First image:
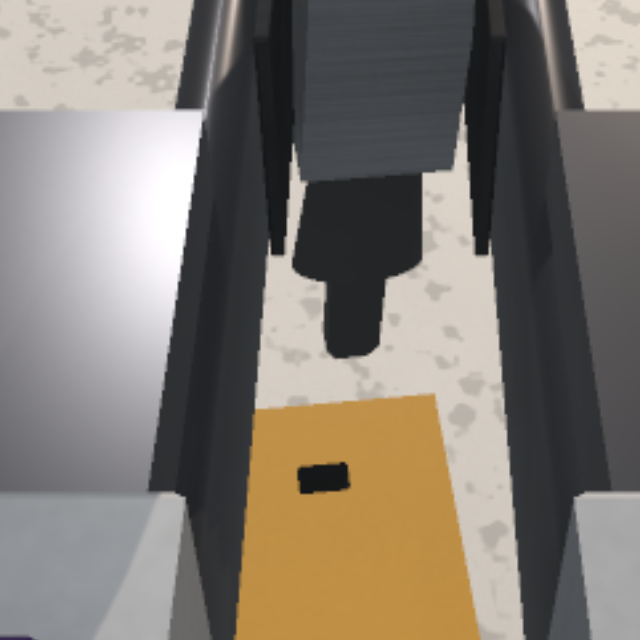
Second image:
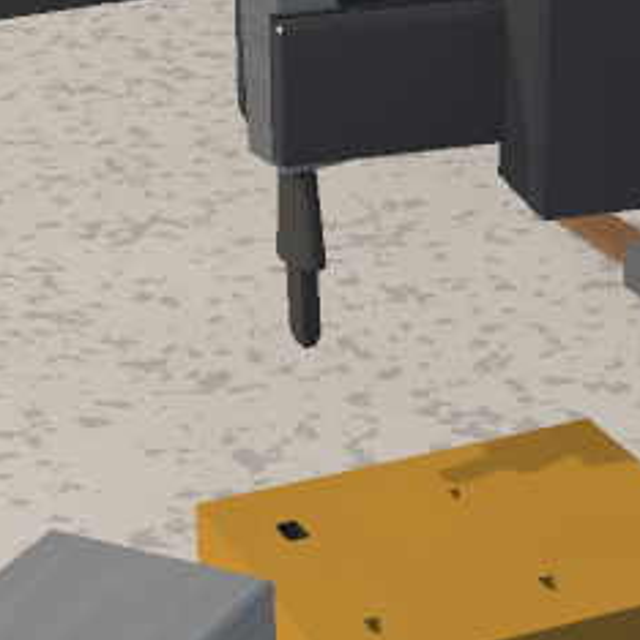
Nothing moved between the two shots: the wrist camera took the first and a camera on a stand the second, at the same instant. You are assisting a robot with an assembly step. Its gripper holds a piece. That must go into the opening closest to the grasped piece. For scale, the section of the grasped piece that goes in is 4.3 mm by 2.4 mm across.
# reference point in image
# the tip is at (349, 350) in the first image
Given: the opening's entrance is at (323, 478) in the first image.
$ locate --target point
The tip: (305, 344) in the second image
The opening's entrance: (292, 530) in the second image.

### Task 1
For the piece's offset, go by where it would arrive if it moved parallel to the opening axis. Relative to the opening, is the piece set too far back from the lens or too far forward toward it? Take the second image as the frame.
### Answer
Too far back from the lens, 2.9 mm.

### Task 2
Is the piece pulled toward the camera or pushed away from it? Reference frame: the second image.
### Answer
pushed

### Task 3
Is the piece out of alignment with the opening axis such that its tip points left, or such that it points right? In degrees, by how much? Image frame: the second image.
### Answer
right, 1.0°

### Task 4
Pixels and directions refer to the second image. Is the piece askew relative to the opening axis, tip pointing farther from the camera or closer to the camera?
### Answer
closer

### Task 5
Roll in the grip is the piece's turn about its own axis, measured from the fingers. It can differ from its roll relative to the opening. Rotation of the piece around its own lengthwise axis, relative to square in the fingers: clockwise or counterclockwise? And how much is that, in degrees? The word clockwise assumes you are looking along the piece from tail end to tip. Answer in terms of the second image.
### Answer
counterclockwise, 10.1°

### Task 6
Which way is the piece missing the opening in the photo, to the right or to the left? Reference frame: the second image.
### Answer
It's missing it to the right.

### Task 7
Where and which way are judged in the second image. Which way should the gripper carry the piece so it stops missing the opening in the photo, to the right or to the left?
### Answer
It should carry it to the left.
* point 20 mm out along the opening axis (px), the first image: (324, 349)
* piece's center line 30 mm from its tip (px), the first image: (374, 73)
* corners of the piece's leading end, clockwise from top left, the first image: (332, 344), (364, 341), (367, 355), (334, 359)
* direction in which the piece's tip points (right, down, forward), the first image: [-0.07, 0.77, 0.64]
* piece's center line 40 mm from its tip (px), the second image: (289, 26)
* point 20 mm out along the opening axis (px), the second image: (287, 385)
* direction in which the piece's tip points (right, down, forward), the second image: [0.04, 0.93, 0.35]
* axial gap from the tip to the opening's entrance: 24.2 mm
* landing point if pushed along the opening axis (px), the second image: (311, 519)
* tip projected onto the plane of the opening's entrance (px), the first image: (345, 508)

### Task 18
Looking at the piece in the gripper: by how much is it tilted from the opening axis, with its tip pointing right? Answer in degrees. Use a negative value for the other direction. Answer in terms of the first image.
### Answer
-2.2

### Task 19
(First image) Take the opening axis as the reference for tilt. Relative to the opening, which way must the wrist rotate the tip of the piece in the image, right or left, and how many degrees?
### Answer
Right, 2.2 degrees
